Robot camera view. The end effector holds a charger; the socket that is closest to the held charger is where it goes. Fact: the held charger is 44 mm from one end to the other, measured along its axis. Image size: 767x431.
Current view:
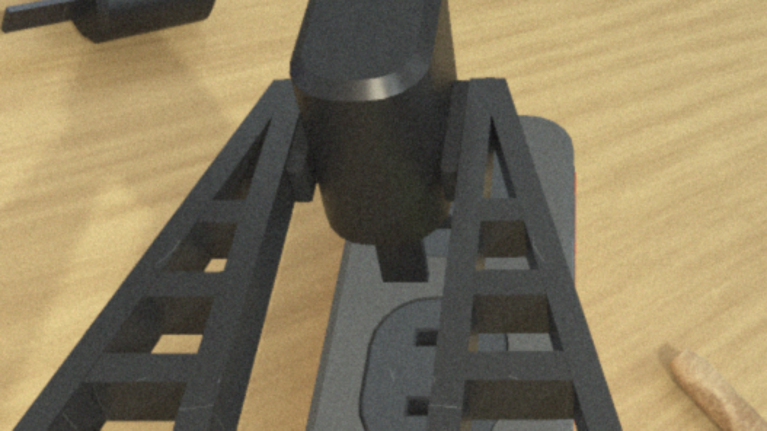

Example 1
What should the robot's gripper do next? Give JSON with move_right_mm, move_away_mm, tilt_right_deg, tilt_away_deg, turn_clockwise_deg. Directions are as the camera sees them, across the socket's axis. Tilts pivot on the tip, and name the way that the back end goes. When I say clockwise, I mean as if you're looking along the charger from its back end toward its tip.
{"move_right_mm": 0.0, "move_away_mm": 0.1, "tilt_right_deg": 0, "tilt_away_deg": 0, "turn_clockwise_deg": 0}

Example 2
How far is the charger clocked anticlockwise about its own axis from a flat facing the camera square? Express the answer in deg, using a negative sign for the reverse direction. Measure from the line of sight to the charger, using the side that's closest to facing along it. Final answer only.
-15

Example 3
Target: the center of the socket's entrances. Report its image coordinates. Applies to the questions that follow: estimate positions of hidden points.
(435, 370)

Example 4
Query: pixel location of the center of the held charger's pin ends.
(412, 243)

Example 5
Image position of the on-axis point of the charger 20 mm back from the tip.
(394, 147)

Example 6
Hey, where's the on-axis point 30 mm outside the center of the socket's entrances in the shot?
(414, 257)

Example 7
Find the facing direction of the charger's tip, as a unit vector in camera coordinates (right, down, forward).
[0.01, 0.76, 0.65]

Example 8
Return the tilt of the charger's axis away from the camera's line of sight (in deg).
39

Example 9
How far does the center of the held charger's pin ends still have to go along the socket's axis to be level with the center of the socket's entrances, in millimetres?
33 mm

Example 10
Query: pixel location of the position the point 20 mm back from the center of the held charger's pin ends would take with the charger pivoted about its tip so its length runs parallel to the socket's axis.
(394, 148)

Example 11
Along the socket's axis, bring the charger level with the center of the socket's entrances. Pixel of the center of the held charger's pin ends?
(435, 371)

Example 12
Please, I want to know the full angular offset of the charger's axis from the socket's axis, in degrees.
0
